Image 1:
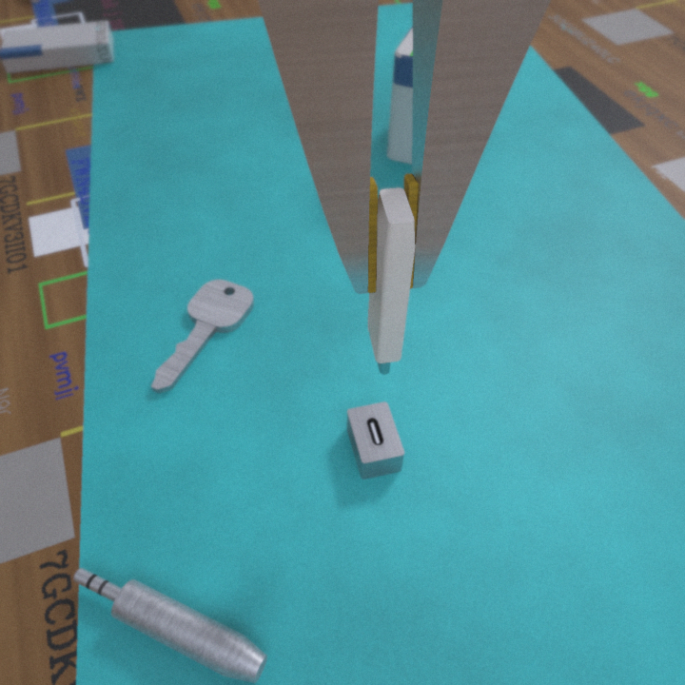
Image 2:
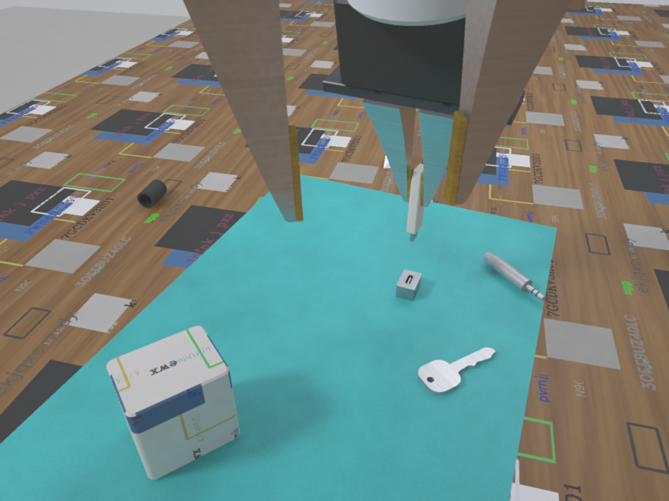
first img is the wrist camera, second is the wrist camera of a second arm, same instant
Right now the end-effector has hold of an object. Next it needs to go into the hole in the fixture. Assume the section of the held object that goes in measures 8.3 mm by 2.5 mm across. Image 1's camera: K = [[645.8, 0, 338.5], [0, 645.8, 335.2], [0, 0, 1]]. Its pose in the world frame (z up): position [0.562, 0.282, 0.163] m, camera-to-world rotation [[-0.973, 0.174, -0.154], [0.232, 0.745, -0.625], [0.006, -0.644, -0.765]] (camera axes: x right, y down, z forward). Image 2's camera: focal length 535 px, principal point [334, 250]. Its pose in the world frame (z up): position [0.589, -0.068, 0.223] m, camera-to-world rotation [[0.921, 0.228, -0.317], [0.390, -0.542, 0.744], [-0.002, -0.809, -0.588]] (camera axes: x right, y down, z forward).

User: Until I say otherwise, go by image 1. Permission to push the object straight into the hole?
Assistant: No. Roll the object 5 degrees counterclockwise, as seen from its tail end. Then slide it straight in.
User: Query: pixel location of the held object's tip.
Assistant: [382, 361]
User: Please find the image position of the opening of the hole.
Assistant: [375, 431]
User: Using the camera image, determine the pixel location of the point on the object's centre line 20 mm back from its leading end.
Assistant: [387, 304]
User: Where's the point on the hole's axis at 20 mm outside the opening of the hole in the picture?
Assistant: [379, 389]
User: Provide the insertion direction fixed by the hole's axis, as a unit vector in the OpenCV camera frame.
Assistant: [-0.01, 0.64, 0.77]
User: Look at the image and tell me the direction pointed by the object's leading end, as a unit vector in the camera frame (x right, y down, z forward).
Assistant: [-0.01, 0.64, 0.77]
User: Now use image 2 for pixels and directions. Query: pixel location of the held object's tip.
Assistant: [413, 238]
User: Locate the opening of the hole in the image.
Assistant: [409, 279]
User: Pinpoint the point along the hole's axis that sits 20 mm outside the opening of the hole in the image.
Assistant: [411, 254]
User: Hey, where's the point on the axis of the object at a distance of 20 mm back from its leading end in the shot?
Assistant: [416, 209]
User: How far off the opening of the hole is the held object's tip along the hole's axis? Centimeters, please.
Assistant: 3.2 cm
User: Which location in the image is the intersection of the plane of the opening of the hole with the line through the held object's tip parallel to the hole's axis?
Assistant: [409, 279]
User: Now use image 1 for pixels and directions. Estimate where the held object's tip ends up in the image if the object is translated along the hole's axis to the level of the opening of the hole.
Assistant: [375, 431]
